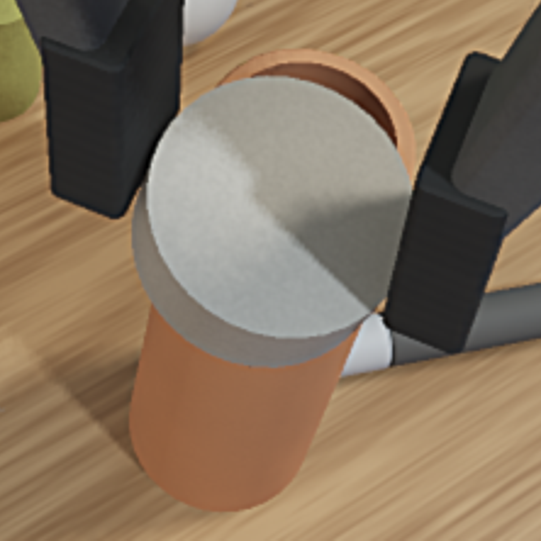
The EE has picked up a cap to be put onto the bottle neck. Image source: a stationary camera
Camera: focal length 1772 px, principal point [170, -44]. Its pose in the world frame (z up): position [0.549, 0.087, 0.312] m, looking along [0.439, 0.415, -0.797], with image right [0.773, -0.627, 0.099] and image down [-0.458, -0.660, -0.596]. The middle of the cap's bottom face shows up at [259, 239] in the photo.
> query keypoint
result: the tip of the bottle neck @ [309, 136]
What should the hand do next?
Tilt the cap's upper end 6.2 degrees to the left and 7.9 degrees away from the viewer, pivoting on its lower end. Move the cap 2.4 mm to the right and 19.5 mm away from the viewer. Then push it straight on.

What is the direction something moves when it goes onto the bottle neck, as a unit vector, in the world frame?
[0.00, 0.00, -1.00]

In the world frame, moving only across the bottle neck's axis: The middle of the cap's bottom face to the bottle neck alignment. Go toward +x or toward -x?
+x

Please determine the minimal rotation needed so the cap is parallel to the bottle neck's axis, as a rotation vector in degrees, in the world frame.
[-10, 3, 0]

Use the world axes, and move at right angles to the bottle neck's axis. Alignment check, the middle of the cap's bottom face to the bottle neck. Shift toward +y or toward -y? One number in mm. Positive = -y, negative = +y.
-8.8
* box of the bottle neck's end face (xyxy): [206, 49, 411, 229]
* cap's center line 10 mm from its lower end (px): [275, 214]
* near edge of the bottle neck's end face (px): [283, 223]
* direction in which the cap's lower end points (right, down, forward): [-0.16, 0.45, 0.88]
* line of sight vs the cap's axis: 21.8 degrees
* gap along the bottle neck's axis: 3.0 mm
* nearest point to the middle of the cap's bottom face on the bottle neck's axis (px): [313, 124]
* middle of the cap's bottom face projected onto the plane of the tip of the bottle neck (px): [255, 249]
